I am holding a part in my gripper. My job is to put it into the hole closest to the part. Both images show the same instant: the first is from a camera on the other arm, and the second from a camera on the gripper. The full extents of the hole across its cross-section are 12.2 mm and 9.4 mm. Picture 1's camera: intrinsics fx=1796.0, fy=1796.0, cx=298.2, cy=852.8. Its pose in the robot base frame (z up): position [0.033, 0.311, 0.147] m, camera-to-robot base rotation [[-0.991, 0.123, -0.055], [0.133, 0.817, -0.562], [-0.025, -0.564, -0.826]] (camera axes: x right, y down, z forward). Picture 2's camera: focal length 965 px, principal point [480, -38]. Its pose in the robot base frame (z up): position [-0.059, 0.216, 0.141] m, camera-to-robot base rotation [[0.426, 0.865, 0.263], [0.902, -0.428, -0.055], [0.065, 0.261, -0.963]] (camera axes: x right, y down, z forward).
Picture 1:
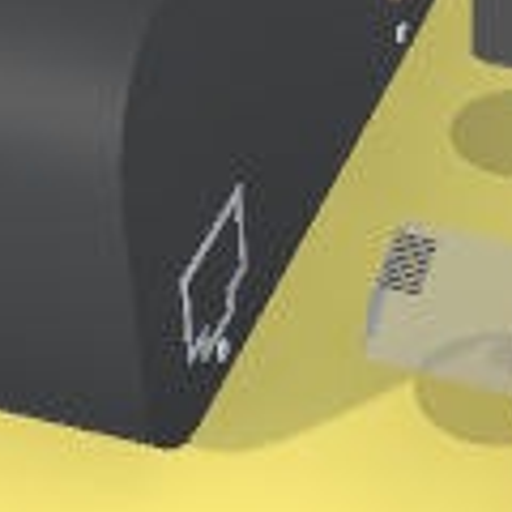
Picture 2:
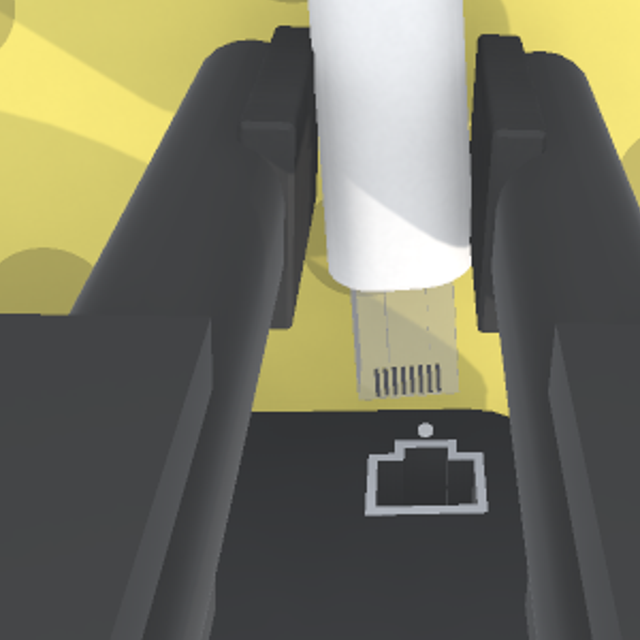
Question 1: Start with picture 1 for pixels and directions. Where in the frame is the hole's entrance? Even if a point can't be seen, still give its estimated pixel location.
[214, 274]
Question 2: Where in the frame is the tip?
[380, 287]
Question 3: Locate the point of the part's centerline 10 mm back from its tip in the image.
[489, 313]
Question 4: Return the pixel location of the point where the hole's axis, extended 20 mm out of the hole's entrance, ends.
[425, 319]
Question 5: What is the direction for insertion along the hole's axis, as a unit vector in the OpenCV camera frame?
[-0.94, -0.26, 0.21]
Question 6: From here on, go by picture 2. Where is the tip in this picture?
[409, 380]
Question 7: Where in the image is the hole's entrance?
[426, 482]
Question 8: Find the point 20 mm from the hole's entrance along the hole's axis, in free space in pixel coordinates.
[429, 342]
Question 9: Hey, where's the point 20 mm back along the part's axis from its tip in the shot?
[399, 222]
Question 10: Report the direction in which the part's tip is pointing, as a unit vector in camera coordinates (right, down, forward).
[0.04, 0.98, 0.18]
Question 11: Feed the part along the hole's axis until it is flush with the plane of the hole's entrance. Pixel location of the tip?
[407, 485]
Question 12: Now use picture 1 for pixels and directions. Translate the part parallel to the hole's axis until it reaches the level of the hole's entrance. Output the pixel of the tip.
[223, 255]
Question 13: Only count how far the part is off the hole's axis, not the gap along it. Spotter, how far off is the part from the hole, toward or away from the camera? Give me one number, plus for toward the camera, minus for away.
-1.5 mm
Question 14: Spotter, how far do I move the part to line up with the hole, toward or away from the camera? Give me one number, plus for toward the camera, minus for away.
+1.5 mm
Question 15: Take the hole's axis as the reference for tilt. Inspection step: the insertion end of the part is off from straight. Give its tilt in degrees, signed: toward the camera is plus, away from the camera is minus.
6°
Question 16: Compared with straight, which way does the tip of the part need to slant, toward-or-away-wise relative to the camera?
Away from the camera
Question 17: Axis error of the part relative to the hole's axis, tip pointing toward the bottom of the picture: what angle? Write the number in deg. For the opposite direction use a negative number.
-1
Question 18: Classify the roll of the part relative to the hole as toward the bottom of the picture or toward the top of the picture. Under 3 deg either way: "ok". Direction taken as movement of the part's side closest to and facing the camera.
ok
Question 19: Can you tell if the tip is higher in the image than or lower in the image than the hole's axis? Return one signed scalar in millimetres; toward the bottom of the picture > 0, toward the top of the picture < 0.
-1.8
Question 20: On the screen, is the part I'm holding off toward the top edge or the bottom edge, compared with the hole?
top
